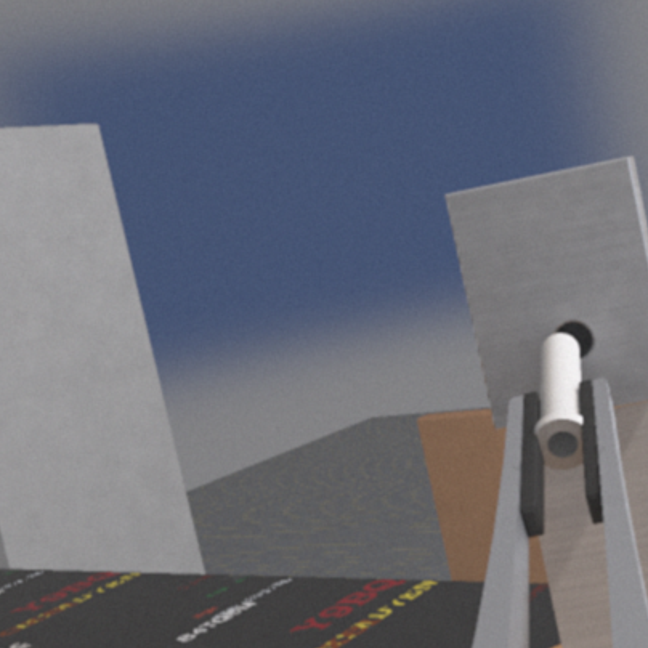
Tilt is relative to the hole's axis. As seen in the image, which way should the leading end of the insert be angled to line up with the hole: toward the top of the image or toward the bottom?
bottom
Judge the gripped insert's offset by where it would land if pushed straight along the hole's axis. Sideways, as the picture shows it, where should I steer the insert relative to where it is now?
Further right
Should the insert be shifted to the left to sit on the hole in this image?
No
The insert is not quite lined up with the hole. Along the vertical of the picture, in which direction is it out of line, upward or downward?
Downward
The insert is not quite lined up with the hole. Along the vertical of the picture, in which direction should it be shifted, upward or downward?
Upward
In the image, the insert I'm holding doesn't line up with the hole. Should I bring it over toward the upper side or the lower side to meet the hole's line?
upper
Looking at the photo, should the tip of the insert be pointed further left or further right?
It should be pointed further right.
